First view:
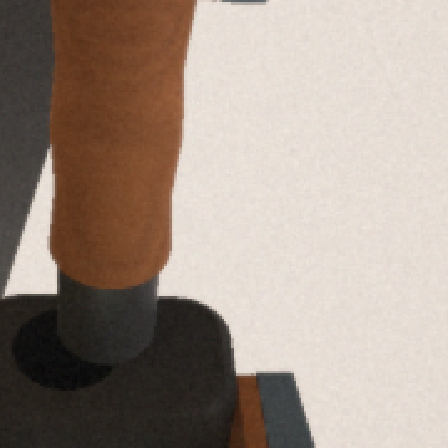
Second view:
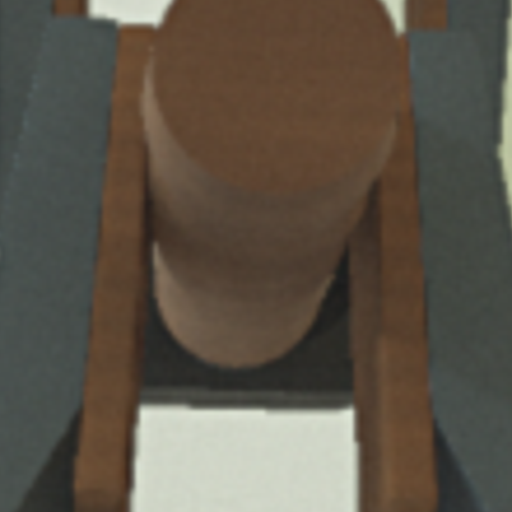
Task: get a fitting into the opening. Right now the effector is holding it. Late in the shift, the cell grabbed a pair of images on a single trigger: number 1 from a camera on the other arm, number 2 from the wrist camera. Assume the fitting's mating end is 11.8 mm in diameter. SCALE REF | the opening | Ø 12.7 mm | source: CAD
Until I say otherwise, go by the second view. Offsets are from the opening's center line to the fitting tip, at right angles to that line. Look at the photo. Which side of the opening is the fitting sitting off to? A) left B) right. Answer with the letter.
A

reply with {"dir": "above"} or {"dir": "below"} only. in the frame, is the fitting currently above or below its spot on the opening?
{"dir": "below"}

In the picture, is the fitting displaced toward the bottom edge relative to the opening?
Yes

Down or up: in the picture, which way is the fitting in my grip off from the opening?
down
